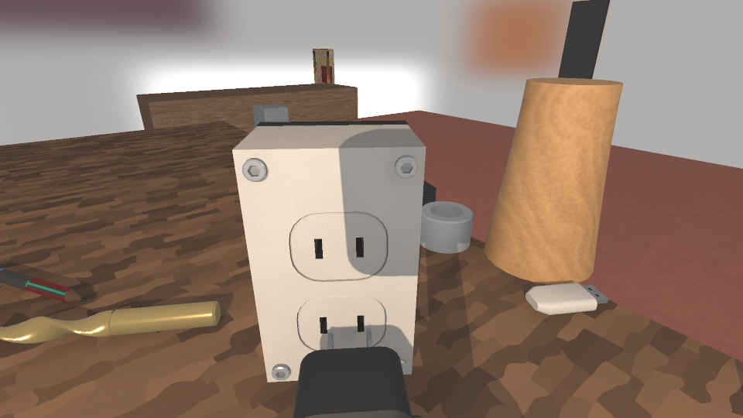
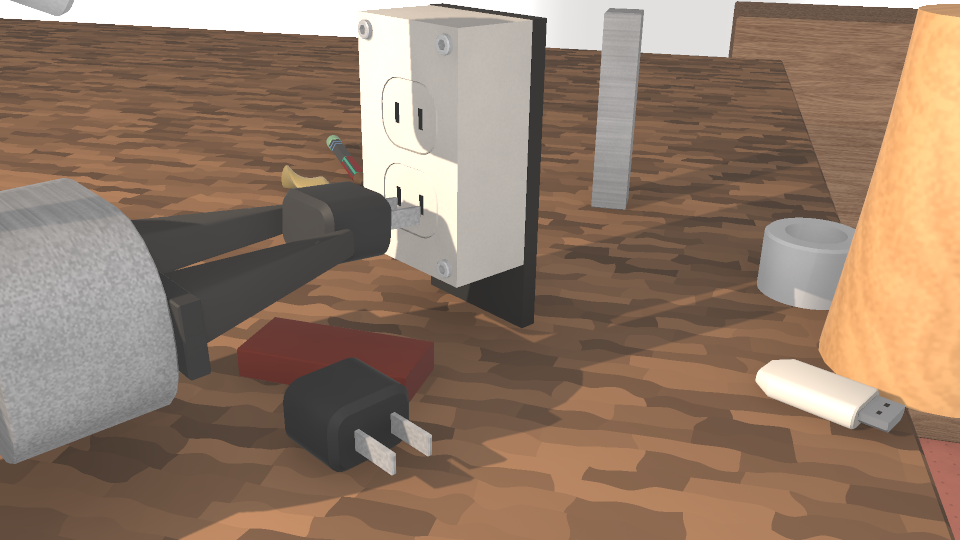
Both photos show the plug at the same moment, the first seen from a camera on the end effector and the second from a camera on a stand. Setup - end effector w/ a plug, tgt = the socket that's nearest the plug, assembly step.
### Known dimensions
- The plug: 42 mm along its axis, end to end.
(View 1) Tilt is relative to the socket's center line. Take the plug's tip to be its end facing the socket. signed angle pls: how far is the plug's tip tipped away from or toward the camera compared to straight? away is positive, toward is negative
+5°
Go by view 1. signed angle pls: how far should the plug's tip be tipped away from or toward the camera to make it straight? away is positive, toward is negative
-5°
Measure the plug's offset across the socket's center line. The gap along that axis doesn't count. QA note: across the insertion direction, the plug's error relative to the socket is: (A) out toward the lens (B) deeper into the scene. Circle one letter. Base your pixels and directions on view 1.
B
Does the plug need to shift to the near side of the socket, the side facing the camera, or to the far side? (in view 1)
near
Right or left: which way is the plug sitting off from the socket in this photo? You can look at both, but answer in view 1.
right
